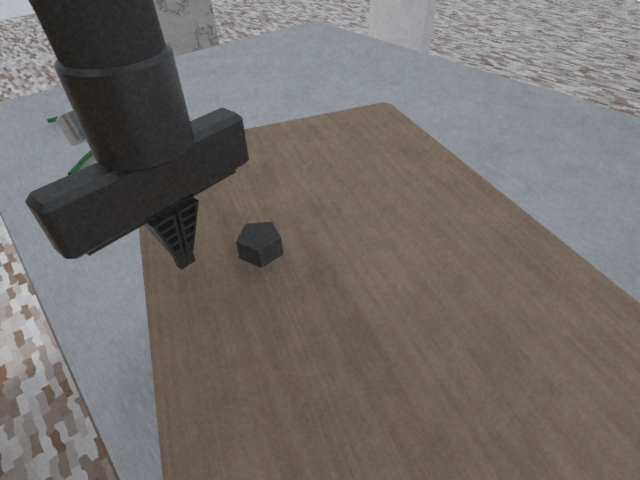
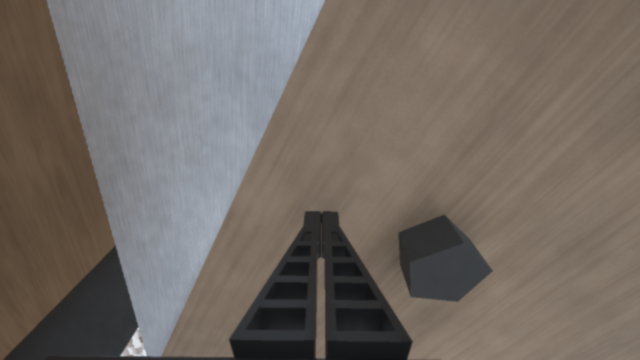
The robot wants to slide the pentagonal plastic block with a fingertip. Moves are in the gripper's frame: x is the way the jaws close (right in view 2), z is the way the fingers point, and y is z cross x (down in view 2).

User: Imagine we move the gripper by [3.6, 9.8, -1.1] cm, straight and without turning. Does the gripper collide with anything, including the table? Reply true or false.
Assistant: false
